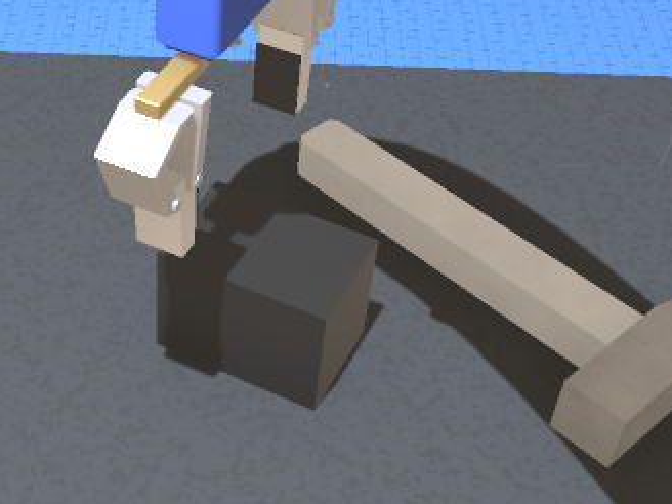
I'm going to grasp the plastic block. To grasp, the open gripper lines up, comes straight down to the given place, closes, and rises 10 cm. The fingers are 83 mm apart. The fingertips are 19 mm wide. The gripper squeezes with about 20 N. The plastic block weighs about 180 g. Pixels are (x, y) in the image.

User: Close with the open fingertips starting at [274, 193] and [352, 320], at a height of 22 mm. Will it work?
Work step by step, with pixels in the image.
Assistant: Way in: a finger hits the plastic block at [361, 267].
Answer: No
